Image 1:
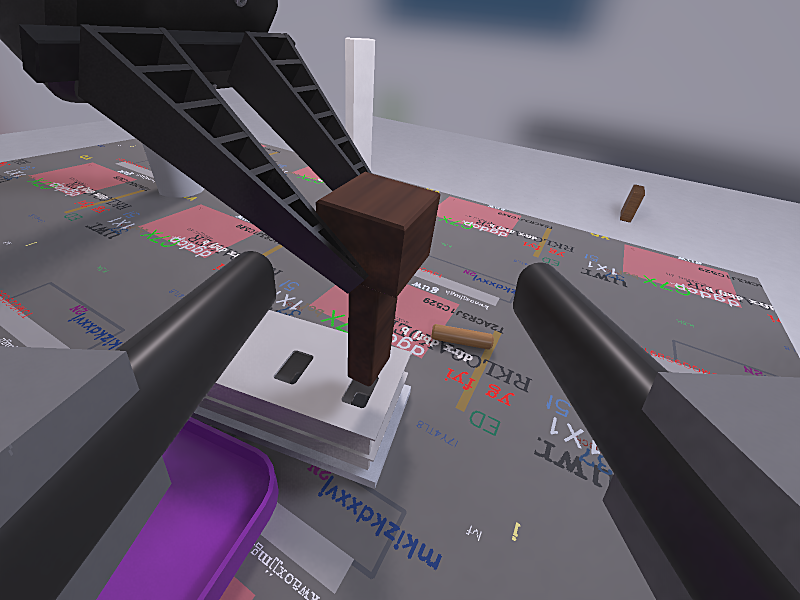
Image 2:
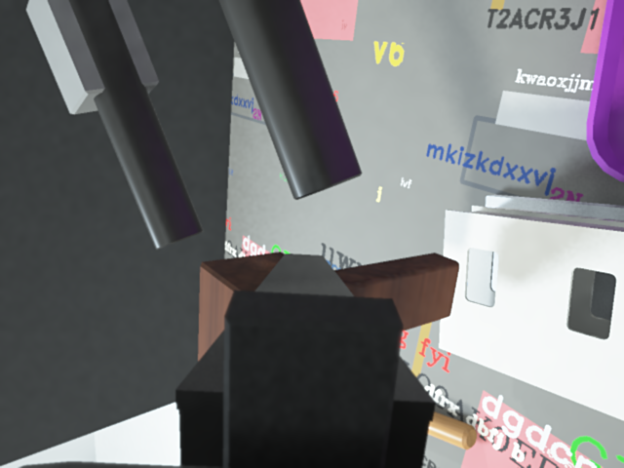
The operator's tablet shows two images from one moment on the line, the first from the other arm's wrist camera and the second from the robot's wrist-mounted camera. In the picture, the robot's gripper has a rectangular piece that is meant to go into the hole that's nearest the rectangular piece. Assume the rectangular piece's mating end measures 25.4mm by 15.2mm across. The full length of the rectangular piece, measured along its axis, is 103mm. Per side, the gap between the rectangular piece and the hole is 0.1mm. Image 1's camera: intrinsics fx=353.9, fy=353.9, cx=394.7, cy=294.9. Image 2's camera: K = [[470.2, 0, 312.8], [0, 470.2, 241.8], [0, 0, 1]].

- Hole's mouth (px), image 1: x=360, y=388
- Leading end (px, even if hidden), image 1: x=369, y=366
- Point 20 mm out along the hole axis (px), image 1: x=361, y=366
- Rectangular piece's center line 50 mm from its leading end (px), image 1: x=374, y=300
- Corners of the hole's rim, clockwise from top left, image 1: x=357, y=369, x=379, y=376, x=364, y=409, x=339, y=400
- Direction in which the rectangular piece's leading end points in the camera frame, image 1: [-0.09, 0.76, 0.64]
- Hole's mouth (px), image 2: x=480, y=277
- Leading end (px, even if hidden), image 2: x=442, y=284
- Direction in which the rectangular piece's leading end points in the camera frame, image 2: [0.80, -0.10, 0.60]
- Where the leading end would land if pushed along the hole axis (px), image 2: x=471, y=275
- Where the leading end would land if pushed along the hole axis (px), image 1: x=368, y=390
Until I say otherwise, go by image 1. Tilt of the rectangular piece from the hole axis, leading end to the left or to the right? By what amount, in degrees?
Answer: Left, 1°
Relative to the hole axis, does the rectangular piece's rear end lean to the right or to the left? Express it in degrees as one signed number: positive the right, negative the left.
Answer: 1
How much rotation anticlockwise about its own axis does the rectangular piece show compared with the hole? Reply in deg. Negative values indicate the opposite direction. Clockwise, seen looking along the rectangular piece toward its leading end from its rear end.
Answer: -7
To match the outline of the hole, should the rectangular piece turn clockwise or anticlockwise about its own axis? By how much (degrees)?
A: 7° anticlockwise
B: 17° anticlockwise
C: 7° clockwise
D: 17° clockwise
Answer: A
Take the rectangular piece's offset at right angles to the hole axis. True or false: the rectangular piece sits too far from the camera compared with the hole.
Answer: False
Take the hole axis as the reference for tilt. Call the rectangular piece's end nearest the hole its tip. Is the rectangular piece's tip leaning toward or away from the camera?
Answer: It's leaning away from the camera.
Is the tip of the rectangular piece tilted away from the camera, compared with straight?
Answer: Yes
